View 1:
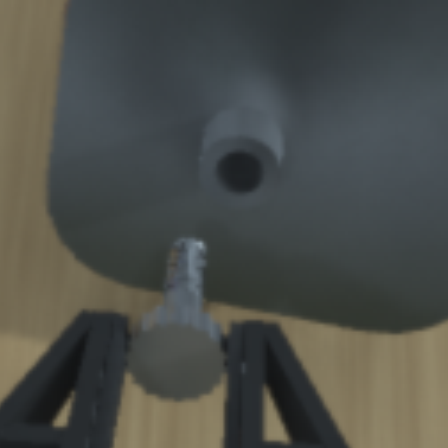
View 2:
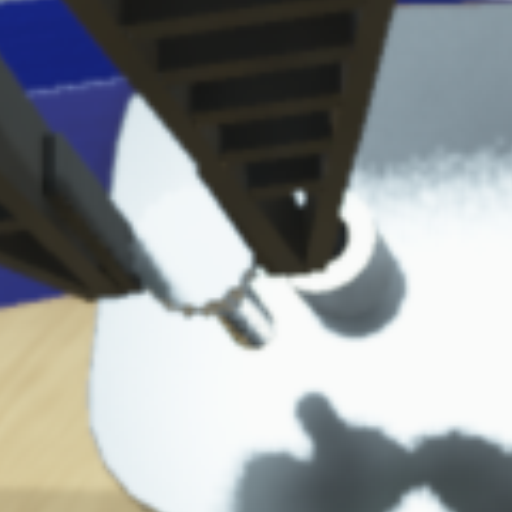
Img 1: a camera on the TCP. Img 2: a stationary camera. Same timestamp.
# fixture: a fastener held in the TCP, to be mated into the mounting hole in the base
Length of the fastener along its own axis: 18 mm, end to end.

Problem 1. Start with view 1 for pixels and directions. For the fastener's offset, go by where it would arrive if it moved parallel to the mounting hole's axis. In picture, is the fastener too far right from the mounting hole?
No

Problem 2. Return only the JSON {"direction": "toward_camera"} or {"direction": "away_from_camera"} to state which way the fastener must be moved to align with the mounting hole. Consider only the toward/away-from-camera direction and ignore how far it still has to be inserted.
{"direction": "toward_camera"}

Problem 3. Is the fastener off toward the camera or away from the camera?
away from the camera

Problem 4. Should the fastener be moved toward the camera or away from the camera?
toward the camera
